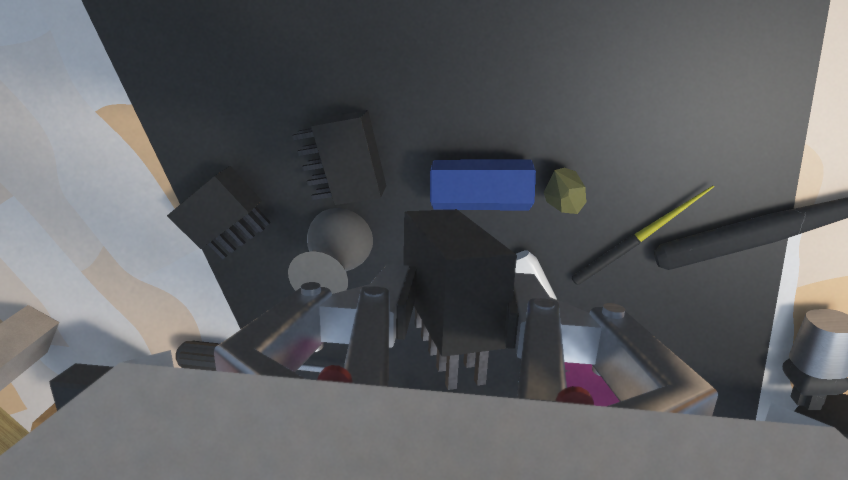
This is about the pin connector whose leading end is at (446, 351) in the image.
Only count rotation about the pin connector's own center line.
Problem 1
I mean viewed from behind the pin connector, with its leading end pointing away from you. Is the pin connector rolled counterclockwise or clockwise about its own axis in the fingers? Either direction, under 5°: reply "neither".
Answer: counterclockwise

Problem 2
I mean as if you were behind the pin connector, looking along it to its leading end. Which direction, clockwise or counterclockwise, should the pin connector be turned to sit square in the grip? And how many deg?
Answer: 21° clockwise

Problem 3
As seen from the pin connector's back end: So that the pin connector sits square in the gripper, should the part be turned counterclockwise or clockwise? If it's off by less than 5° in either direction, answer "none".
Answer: clockwise
